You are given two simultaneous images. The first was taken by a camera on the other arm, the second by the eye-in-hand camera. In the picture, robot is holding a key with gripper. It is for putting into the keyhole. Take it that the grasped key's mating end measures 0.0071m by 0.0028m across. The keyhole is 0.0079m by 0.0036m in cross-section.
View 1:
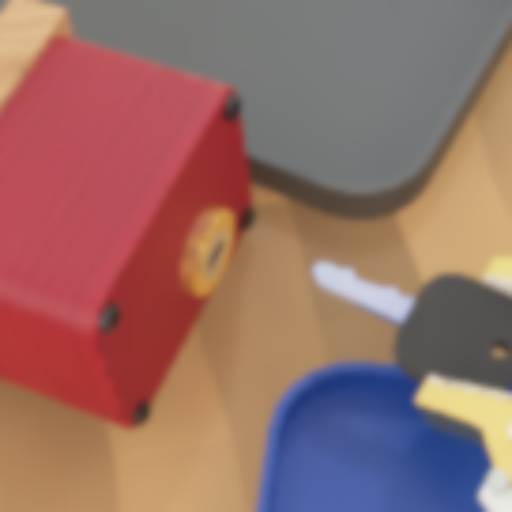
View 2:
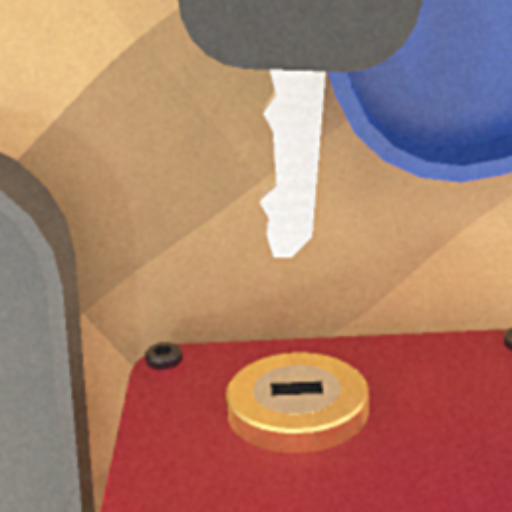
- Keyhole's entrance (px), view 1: [215, 254]
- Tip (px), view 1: [315, 269]
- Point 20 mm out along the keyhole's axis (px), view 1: [292, 280]
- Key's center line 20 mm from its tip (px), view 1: [393, 305]
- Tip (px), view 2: [281, 252]
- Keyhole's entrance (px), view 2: [296, 388]
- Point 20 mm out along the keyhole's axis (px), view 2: [292, 269]
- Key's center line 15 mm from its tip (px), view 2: [289, 140]
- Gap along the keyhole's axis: 25.5 mm
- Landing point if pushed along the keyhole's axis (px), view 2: [288, 412]
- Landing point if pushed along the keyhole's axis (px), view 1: [215, 235]
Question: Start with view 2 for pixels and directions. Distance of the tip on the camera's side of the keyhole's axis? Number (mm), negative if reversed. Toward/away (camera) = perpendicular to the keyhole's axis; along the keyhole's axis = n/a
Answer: 6.1
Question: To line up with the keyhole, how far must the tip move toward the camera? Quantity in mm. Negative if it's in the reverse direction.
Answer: -6.1
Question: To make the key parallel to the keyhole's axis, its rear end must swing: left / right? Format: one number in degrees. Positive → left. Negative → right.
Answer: 6
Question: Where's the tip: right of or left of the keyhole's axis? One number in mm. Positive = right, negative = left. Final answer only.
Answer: -1.3
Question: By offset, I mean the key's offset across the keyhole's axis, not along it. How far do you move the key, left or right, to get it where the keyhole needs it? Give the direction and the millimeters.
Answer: 1.3 mm right
